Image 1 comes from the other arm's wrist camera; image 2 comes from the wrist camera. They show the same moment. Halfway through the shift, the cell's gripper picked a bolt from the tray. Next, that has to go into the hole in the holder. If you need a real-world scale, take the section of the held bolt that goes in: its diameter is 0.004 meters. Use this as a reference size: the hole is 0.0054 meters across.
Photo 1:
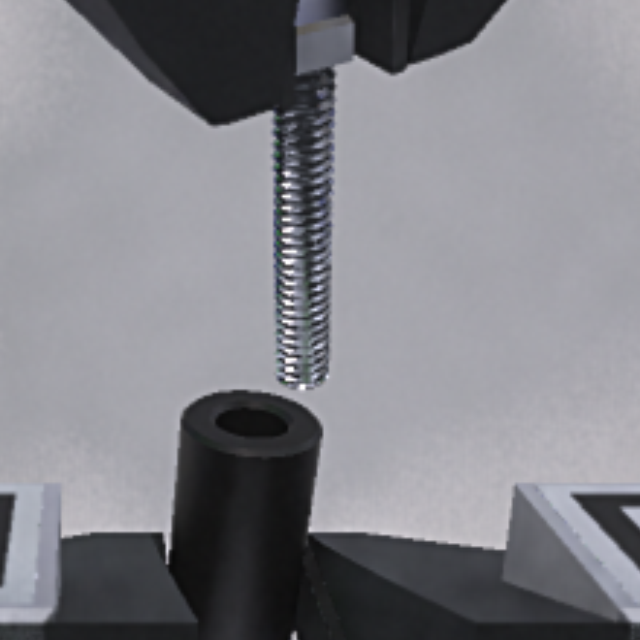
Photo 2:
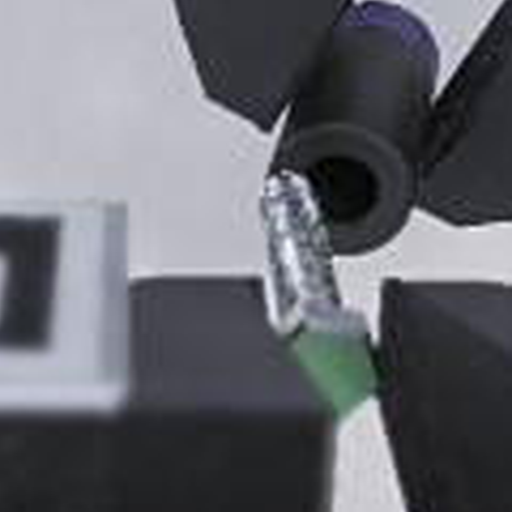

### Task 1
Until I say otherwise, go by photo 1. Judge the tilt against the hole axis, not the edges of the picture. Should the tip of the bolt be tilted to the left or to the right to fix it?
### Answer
The tip should be tilted to the left.
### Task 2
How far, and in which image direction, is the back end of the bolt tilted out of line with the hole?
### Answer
6° to the left
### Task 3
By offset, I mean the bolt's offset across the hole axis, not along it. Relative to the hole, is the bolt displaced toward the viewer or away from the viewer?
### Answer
Away from the viewer
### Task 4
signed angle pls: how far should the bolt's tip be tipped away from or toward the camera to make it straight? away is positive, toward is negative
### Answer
-13°
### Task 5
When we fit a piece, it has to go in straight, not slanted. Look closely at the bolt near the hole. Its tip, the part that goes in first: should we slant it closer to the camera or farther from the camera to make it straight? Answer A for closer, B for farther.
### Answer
A
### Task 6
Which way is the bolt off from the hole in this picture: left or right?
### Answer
right
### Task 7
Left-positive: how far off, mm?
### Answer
-3.2 mm
